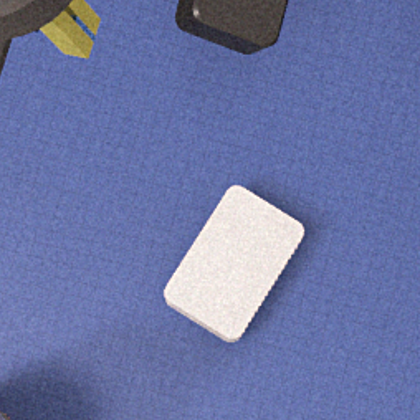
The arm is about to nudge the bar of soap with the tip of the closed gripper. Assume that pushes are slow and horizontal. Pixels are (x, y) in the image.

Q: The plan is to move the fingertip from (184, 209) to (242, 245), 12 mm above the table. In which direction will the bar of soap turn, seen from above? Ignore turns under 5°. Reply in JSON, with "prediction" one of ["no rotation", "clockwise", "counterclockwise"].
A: {"prediction": "clockwise"}
